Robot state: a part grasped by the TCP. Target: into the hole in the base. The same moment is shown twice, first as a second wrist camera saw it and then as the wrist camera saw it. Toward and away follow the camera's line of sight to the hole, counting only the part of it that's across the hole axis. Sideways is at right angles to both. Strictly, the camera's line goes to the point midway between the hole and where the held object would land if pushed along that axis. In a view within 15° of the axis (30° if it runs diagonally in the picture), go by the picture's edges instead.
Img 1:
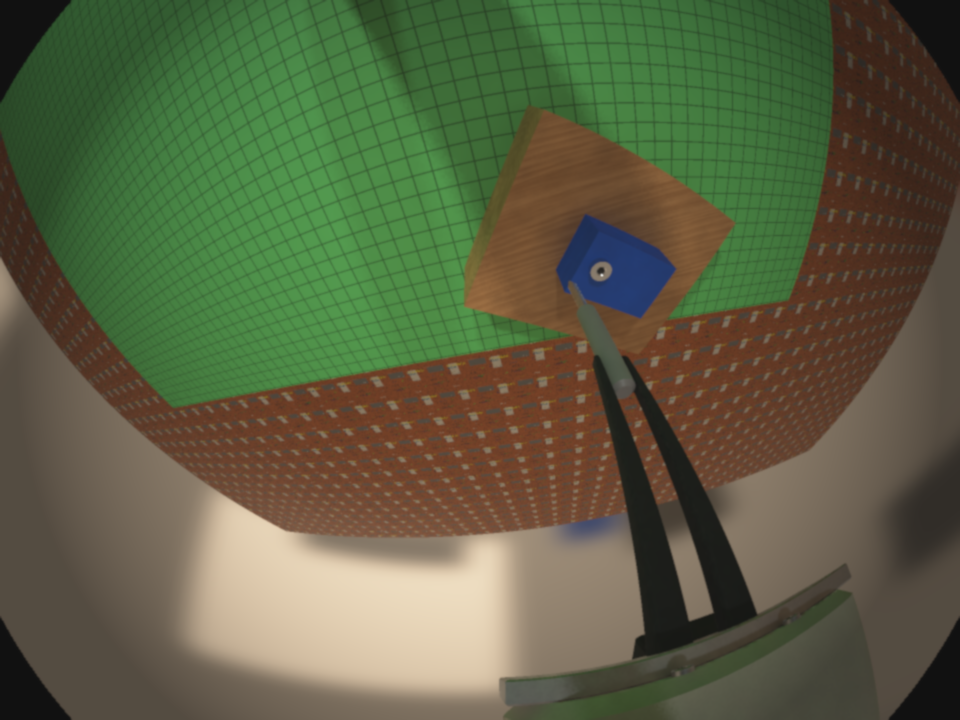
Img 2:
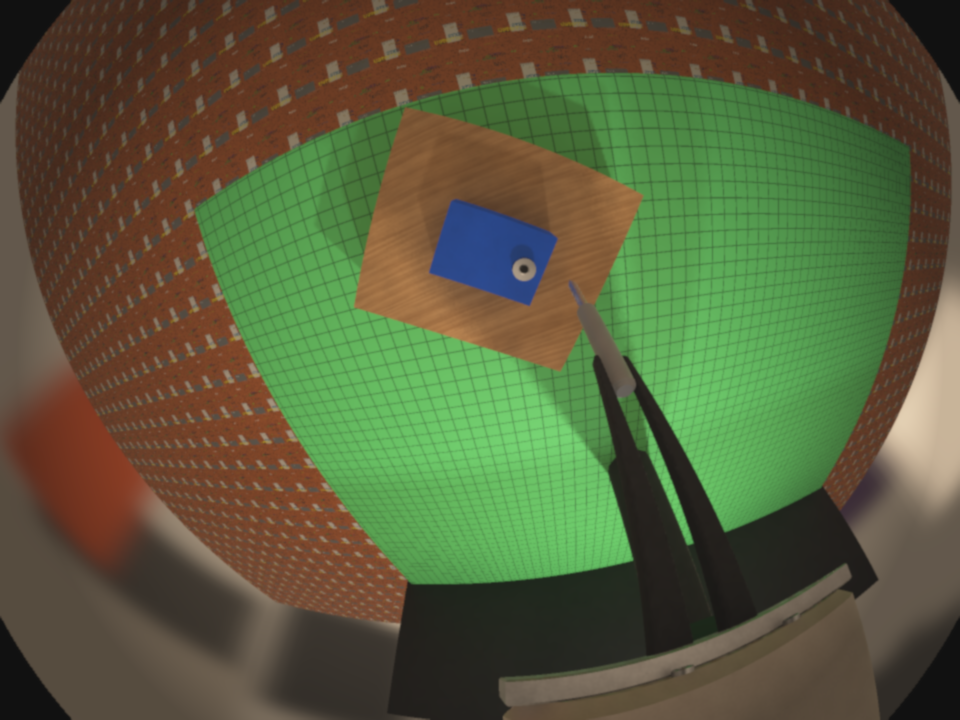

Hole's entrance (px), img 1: (601, 271)
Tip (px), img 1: (569, 280)
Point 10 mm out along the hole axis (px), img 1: (605, 279)
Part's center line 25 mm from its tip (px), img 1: (579, 298)
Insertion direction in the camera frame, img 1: [-0.03, -0.72, 0.70]
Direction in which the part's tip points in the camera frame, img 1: [0.00, -0.61, 0.79]
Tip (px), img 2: (569, 279)
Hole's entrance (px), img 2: (524, 269)
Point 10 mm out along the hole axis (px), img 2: (525, 273)
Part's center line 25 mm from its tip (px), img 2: (579, 297)
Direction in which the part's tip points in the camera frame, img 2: [0.00, -0.61, 0.79]
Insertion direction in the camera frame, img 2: [0.03, -0.50, 0.87]
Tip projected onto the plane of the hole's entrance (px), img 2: (564, 273)
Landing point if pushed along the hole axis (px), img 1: (563, 268)
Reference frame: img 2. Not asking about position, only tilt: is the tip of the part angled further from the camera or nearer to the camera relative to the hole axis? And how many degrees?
8° nearer
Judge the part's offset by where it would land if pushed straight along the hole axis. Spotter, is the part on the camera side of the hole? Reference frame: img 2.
No
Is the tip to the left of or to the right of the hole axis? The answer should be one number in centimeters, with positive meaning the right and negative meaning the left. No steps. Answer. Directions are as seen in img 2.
2.27
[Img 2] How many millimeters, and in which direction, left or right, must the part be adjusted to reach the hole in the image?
22.7 mm, left
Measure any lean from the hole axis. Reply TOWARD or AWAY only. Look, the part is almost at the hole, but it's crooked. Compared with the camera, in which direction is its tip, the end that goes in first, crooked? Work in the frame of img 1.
AWAY
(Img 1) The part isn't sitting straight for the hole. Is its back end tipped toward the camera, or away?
Toward
